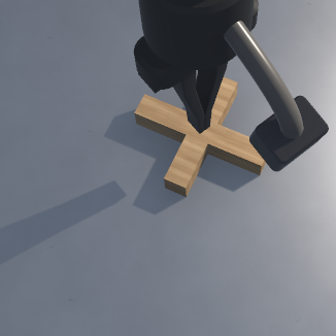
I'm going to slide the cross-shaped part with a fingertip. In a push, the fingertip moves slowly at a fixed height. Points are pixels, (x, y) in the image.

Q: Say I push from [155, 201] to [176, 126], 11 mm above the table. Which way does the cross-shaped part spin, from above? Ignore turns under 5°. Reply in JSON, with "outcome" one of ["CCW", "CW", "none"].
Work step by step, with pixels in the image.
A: In the image, it goes mostly up.
The center of mass is at [201, 134].
The push's line passes left of the center of mass.
Pushing up, left of the center of mass, turns it clockwise.
Answer: {"outcome": "CW"}
